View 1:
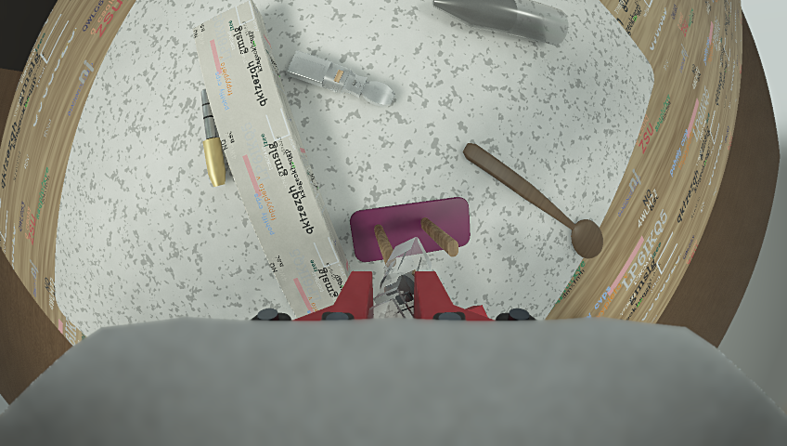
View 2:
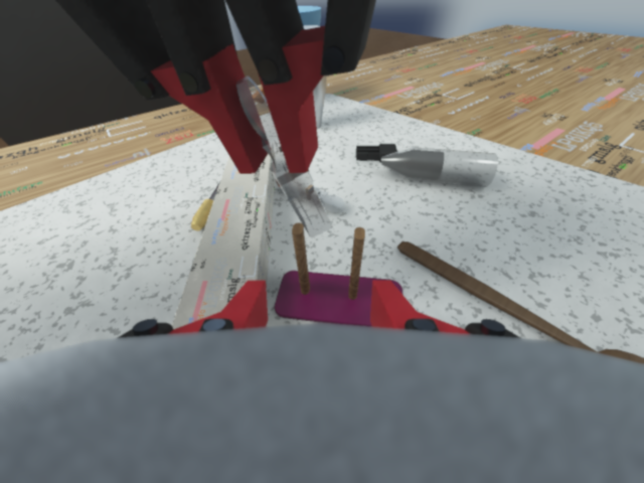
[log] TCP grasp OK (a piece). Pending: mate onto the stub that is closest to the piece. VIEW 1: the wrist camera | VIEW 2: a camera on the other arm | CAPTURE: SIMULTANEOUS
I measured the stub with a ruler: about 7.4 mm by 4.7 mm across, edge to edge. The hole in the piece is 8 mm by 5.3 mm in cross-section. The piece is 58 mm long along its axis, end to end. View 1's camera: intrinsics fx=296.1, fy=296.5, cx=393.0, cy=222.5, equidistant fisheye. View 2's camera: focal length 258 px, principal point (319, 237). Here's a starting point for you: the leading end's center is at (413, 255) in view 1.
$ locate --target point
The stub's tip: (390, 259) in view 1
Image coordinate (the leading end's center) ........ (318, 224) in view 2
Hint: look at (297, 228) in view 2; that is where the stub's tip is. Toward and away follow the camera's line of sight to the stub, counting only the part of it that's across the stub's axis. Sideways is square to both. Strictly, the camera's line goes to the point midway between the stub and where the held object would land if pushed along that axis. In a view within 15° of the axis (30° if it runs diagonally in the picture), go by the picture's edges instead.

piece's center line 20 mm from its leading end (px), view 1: (405, 277)
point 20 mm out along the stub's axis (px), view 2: (292, 190)
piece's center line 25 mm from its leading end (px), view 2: (293, 176)
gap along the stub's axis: 2.6 mm
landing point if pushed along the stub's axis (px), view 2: (318, 228)
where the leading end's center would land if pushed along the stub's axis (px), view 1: (412, 253)
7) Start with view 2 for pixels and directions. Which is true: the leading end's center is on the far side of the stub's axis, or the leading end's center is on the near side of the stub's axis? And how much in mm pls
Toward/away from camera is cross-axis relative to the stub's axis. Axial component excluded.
near side, 1.3 mm
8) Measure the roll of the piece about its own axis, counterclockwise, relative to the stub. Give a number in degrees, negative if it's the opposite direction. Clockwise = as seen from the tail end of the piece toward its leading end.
23
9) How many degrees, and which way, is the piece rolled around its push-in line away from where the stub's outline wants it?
23° counterclockwise.
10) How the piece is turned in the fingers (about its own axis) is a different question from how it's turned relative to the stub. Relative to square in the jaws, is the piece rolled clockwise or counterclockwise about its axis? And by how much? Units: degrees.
counterclockwise, 29°
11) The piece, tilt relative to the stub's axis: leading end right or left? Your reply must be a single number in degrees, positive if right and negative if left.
19
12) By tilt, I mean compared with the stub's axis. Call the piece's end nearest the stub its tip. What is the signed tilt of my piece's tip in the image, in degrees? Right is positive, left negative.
19°
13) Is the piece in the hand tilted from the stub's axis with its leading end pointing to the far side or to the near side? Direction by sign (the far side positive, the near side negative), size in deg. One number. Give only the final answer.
-4
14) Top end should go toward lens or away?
toward
